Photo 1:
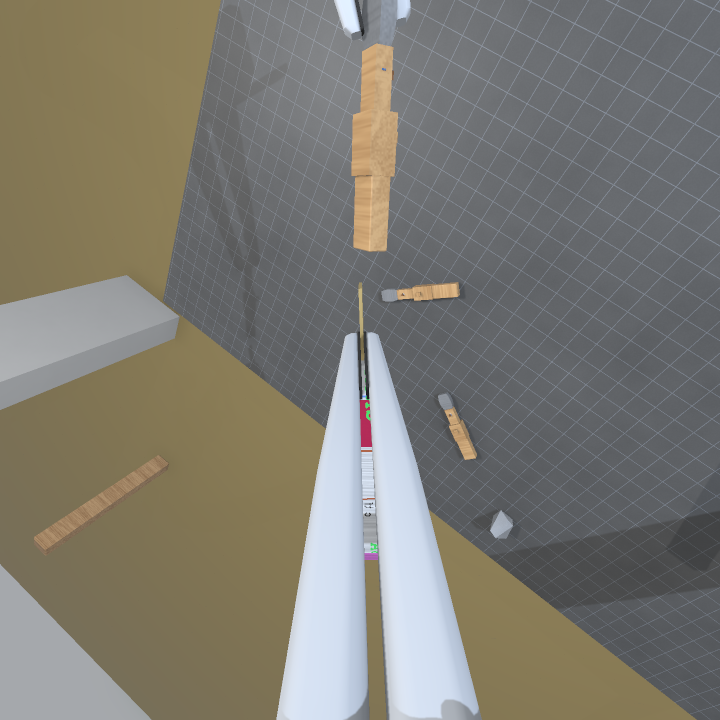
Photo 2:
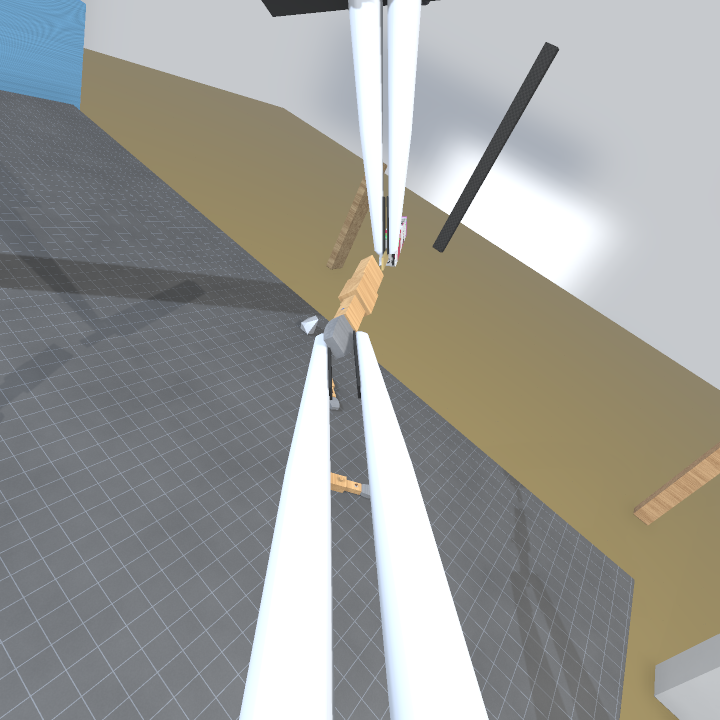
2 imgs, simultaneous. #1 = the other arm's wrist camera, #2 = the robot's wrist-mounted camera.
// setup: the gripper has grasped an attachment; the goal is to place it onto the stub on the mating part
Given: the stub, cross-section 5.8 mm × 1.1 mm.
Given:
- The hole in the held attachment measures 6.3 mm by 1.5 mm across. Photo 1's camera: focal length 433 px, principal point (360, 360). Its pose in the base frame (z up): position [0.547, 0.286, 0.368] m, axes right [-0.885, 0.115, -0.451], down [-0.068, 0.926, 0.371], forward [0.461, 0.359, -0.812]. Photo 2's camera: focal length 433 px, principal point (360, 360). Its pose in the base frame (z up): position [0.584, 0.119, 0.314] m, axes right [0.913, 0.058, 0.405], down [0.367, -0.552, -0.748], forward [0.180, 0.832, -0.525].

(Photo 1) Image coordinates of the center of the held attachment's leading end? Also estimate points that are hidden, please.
(369, 249)
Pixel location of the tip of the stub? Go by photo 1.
(360, 285)
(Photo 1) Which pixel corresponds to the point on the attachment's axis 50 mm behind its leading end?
(377, 58)
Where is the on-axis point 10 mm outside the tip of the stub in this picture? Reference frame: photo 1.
(359, 255)
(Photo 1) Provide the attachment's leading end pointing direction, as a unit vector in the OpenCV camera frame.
[-0.03, 0.94, 0.35]
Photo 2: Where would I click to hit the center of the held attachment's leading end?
(372, 268)
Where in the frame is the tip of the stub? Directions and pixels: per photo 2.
(382, 264)
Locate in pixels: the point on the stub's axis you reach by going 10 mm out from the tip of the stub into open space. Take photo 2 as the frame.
(380, 269)
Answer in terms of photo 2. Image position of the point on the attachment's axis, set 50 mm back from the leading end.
(346, 322)
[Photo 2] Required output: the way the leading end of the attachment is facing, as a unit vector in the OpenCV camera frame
[0.20, -0.56, 0.81]
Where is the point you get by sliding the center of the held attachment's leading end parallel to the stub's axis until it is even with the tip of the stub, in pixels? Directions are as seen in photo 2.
(375, 262)
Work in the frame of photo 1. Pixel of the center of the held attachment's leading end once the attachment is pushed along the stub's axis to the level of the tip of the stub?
(370, 286)
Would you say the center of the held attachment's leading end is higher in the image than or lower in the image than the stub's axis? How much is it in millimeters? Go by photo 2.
Higher, 0.9 mm
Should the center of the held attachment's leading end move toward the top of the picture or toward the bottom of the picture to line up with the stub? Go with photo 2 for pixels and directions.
Down
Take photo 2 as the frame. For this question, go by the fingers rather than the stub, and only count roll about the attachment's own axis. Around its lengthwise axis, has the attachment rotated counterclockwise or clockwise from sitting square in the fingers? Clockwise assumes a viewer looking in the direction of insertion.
Counterclockwise
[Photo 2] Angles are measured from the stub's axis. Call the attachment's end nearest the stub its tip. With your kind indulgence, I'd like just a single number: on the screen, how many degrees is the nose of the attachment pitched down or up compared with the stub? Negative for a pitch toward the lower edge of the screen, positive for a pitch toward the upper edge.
+10°
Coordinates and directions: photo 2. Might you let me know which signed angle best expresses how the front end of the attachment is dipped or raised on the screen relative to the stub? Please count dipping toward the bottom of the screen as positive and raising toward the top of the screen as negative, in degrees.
-10°
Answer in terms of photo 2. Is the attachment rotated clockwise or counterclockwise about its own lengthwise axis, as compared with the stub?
Counterclockwise
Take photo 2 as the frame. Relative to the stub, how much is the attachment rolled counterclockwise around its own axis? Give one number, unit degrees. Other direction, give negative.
28
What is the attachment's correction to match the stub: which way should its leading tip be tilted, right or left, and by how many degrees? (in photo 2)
Left, 4 degrees
